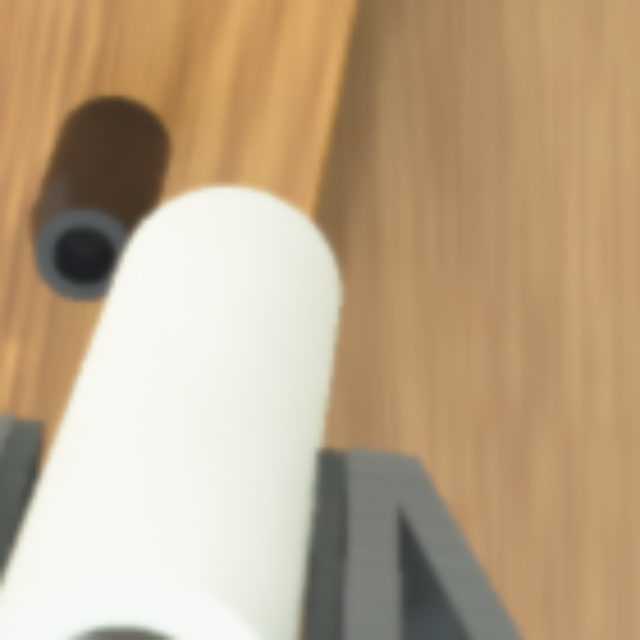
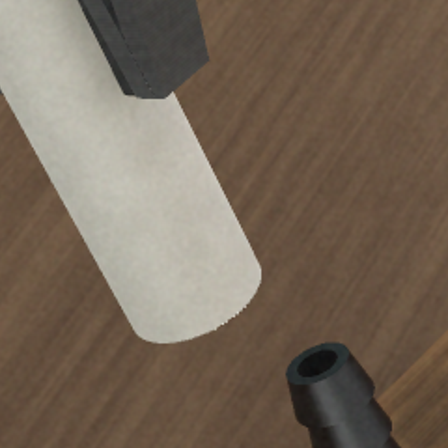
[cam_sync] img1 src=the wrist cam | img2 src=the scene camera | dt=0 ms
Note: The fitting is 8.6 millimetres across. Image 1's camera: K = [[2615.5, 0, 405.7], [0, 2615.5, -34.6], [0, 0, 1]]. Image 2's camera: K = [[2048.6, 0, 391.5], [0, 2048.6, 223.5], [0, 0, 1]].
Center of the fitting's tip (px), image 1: [83, 255]
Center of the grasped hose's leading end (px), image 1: [230, 291]
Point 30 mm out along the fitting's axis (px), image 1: [24, 467]
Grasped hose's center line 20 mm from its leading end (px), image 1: [198, 419]
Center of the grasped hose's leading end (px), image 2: [197, 298]
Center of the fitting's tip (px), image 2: [317, 363]
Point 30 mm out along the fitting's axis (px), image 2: [197, 110]
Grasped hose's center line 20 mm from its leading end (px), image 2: [113, 138]
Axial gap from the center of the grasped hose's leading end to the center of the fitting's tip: 8.8 mm
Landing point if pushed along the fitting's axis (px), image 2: [232, 367]
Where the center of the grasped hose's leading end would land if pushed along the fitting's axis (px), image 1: [237, 237]
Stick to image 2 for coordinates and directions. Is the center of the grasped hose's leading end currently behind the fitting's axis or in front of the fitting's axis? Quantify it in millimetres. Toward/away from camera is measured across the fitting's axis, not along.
Behind, 6.8 mm
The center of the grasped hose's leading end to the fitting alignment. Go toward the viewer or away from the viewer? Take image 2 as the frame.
Toward
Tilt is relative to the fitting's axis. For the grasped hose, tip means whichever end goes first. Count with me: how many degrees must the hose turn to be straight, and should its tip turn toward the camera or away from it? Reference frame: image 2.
3.3 degrees, toward the camera.
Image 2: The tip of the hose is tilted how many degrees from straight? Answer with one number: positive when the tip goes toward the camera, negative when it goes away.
-3.3°
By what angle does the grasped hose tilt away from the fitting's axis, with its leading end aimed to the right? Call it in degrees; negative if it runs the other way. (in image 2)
0.9
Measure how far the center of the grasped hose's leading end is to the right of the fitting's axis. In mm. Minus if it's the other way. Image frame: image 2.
-7.9
